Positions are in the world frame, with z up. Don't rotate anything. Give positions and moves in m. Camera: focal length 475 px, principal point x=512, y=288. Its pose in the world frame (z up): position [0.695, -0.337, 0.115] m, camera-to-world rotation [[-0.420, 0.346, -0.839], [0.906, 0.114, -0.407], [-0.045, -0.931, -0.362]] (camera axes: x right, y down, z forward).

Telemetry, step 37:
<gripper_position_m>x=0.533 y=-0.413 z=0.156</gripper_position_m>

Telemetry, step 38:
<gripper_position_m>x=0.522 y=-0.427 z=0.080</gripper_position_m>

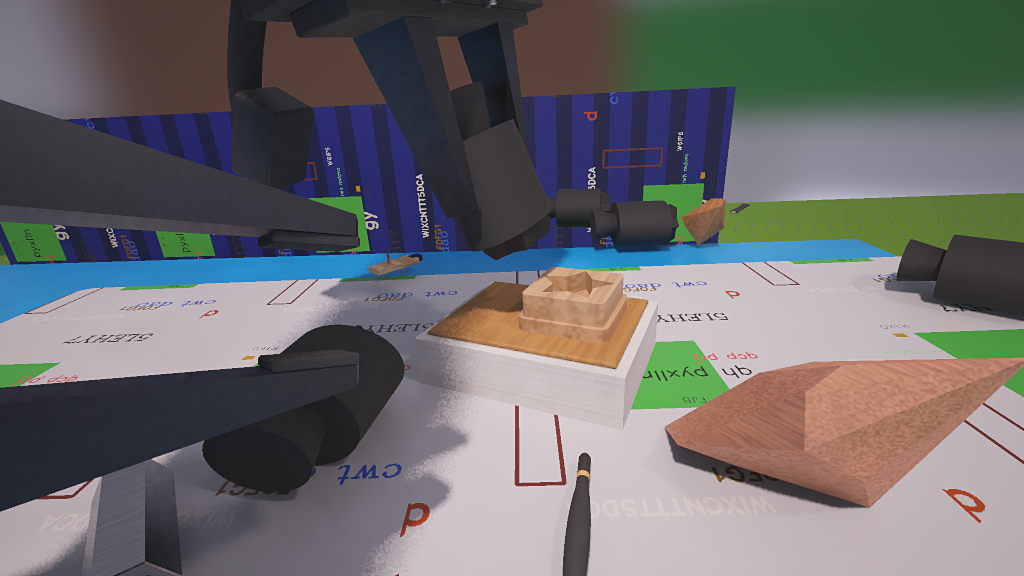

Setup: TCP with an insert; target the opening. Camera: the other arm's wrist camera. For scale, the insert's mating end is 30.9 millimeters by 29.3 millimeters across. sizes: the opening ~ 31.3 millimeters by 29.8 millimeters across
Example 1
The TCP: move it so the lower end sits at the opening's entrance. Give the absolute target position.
x=0.520 y=-0.404 z=0.065
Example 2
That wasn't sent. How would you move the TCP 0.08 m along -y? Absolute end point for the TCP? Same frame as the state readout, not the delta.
x=0.522 y=-0.507 z=0.080
